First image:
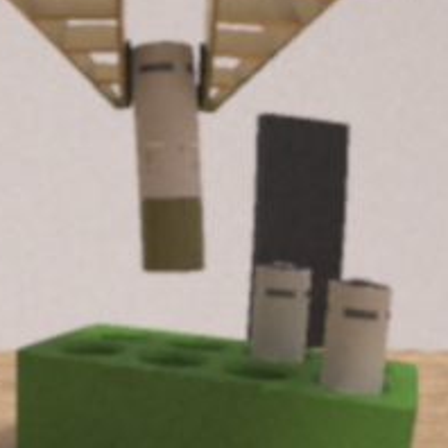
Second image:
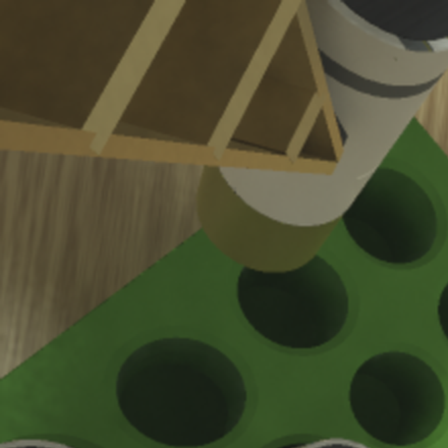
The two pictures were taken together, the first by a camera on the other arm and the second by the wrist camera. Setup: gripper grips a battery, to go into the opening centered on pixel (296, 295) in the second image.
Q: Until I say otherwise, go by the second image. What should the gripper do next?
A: Tilt the battery's rear end 4 degrees toward the bottom of the picture, pivoting on its tip. Shift the battery 9.7 mm to the right and 4.8 mm toward the bottom of the picture. Then guide it straight in.
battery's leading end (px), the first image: (173, 270)
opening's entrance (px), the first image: (171, 358)
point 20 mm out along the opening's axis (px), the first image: (174, 294)
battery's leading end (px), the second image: (262, 216)
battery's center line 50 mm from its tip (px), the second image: (346, 40)
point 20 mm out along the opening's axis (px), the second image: (317, 270)
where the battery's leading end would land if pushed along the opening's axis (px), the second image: (241, 262)
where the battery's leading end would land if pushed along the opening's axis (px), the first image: (169, 365)
